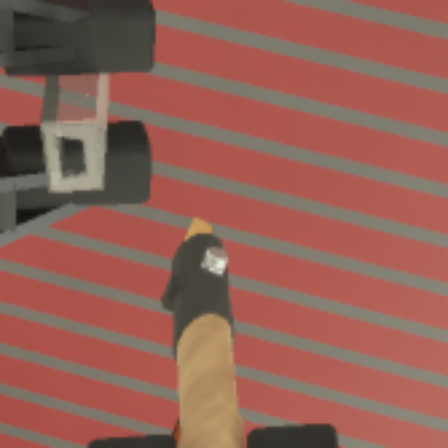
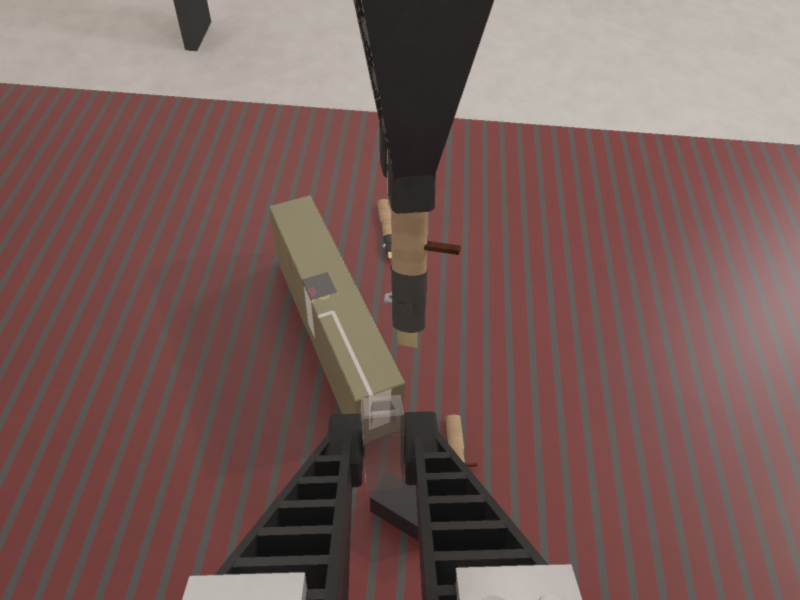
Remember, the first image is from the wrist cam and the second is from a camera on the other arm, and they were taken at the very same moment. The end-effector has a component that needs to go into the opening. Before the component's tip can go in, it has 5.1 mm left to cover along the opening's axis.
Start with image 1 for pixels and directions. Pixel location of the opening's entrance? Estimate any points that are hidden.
(71, 158)
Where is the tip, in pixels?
(196, 235)
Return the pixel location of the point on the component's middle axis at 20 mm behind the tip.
(204, 349)
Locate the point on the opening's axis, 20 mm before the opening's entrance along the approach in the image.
(61, 263)
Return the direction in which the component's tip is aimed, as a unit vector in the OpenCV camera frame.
[-0.06, -0.46, 0.89]
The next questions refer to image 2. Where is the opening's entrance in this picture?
(382, 405)
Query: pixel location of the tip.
(408, 343)
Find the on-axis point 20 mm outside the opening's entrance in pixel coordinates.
(380, 329)
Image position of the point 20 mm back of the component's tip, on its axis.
(409, 265)
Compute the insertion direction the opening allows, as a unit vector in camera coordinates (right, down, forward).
[0.01, 0.80, 0.60]
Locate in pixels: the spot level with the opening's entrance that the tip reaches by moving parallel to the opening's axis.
(408, 361)
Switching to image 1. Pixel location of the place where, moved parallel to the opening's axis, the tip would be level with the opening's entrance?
(195, 209)
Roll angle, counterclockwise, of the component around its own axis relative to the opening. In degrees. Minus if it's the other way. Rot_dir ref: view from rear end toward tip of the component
-23
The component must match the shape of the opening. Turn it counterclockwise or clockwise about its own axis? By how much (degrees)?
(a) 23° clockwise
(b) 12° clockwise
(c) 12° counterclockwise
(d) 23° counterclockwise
d
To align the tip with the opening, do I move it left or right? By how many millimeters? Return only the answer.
13 mm left
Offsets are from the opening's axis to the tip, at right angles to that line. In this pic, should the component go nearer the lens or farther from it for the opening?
Nearer
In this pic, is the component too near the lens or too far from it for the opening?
Too far
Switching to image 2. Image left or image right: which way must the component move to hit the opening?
Image left
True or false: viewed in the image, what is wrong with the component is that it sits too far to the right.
True
